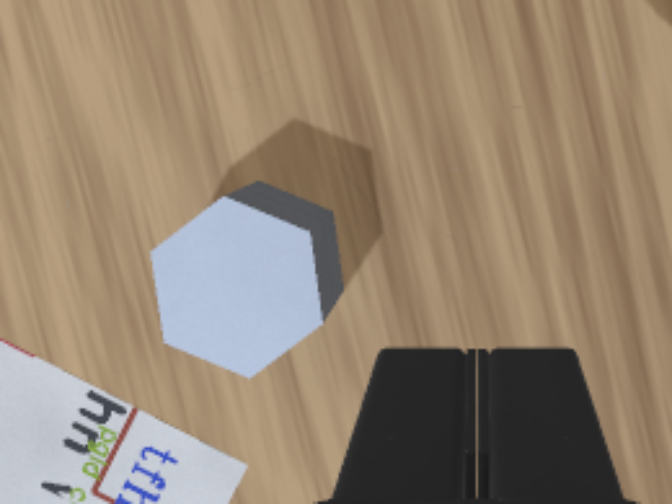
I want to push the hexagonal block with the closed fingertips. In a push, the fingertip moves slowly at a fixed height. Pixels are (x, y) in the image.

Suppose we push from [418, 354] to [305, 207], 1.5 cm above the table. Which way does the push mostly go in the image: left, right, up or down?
up

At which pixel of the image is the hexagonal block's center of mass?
[254, 272]

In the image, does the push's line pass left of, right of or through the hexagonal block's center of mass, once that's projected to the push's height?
Right of it

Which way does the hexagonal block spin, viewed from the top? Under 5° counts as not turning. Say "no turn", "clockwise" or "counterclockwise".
counterclockwise
